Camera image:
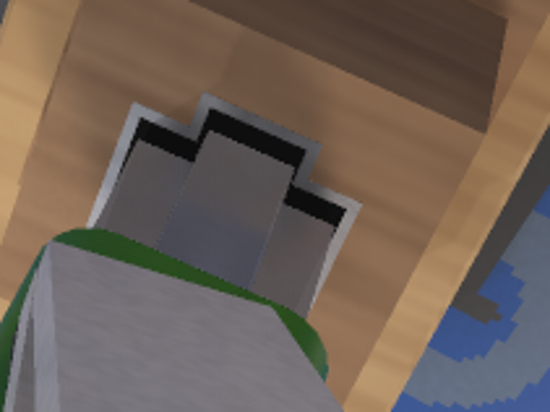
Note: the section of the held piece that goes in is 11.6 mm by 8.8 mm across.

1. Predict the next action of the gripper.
It's lined up and straight, so push it straight in.
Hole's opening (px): [220, 217]
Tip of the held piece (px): [216, 230]
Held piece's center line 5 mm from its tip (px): [198, 274]
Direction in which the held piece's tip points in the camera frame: [0.21, -0.62, 0.75]
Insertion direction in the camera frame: [0.21, -0.62, 0.75]
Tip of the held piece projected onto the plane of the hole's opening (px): [221, 219]
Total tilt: 0°
